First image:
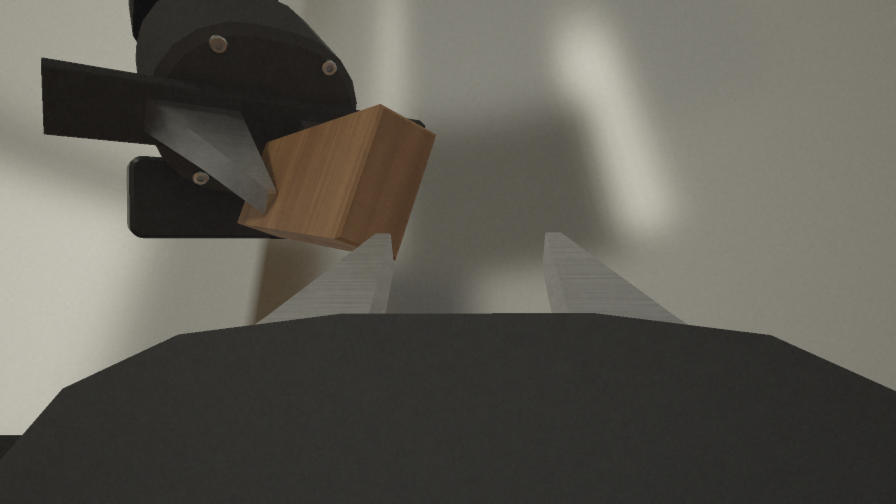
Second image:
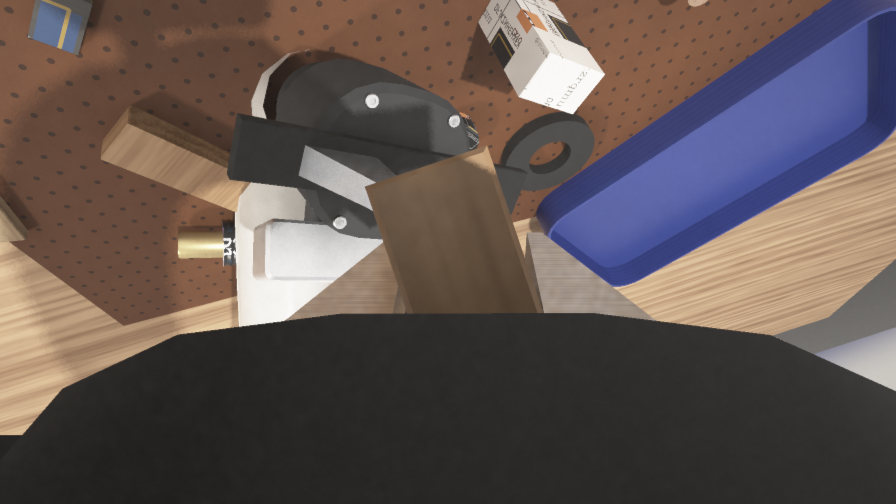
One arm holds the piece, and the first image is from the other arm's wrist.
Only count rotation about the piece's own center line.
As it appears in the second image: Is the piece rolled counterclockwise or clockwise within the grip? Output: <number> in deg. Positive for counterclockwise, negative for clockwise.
18
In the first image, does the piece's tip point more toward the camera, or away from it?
toward
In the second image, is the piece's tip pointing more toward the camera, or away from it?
away
